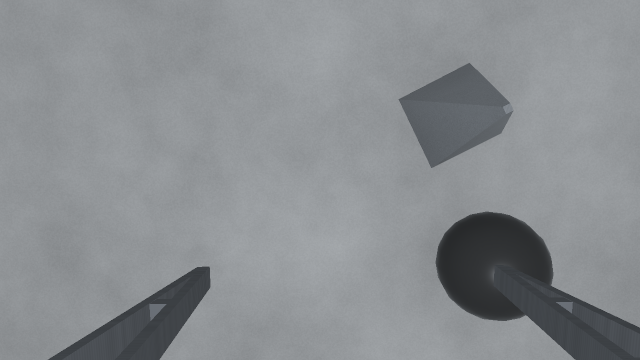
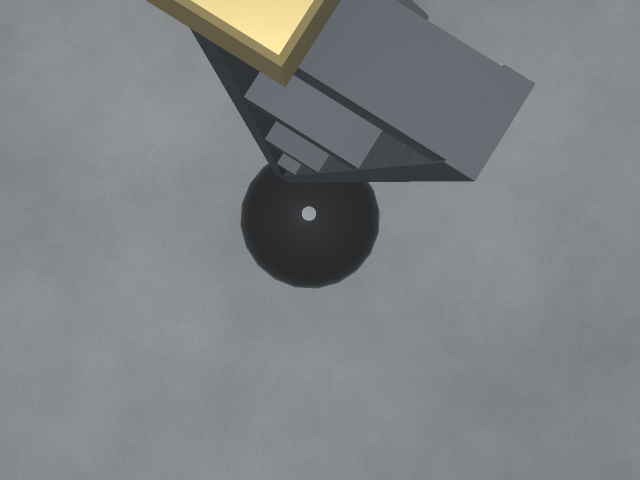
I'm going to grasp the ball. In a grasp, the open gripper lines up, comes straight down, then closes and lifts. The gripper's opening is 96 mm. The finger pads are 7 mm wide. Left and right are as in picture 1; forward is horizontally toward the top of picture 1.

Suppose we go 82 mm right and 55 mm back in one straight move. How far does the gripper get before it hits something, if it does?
All the way
